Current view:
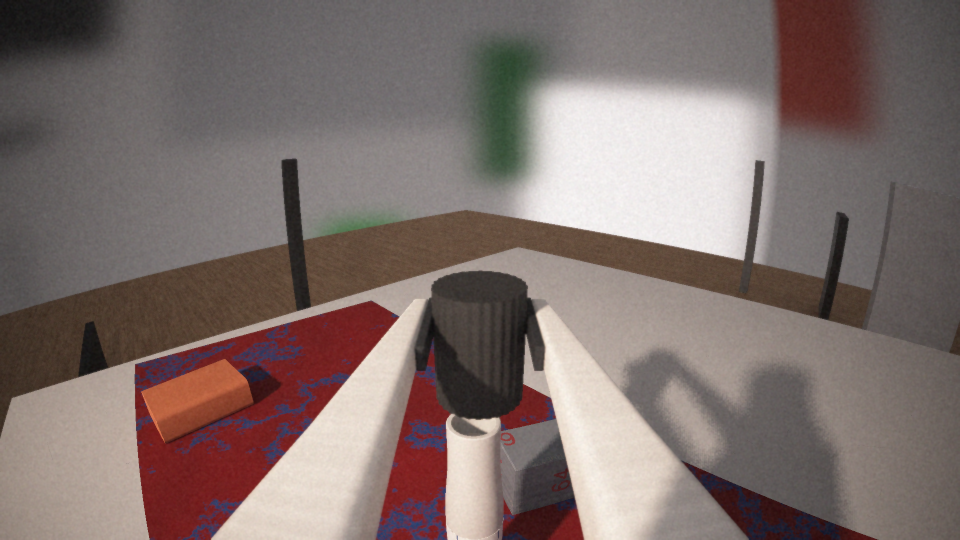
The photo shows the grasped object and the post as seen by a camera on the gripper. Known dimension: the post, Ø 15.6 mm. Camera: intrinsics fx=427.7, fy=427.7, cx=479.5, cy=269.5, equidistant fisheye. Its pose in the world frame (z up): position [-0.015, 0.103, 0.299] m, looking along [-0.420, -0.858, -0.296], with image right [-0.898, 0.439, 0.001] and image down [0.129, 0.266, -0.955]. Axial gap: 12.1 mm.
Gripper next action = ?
Shift the grasped object 1.6 mm to the left and 3.6 mm further from the camera. Then guide it straight on.
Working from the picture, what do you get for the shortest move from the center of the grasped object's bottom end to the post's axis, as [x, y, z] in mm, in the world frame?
[-0.1, -3.9, 0.0]
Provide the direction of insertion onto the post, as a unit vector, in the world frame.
[0.00, 0.00, -1.00]
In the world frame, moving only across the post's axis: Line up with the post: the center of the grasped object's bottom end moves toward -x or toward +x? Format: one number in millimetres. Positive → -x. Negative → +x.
0.1
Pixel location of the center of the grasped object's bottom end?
x=479, y=394
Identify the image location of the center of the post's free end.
x=473, y=422
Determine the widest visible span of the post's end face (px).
55 px
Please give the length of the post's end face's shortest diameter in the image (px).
33 px
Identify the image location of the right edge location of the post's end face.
x=501, y=422
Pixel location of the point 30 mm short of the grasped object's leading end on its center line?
x=479, y=286
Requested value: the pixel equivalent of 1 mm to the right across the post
3.5
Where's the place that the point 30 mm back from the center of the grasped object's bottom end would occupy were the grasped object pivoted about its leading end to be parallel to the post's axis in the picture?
x=479, y=286
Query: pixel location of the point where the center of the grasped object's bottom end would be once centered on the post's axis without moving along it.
x=473, y=386
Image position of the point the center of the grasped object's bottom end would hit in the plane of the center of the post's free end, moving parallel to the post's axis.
x=479, y=429
